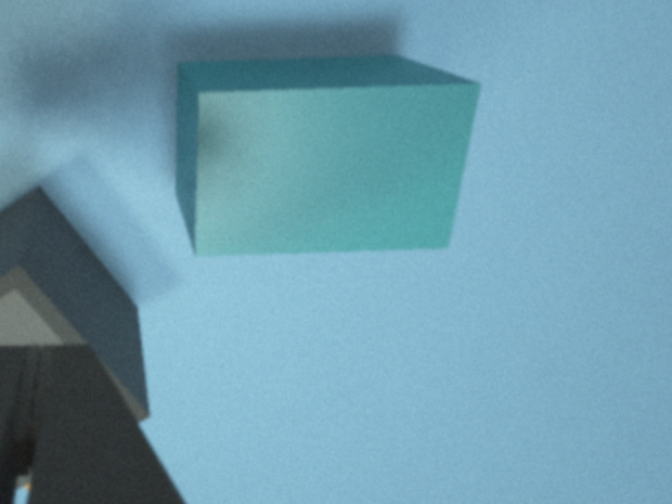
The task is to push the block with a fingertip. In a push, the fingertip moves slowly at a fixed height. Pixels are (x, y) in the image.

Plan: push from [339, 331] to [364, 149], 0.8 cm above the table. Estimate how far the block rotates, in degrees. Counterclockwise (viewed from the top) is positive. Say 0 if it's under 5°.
22

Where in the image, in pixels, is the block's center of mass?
[303, 148]

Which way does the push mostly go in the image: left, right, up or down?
up
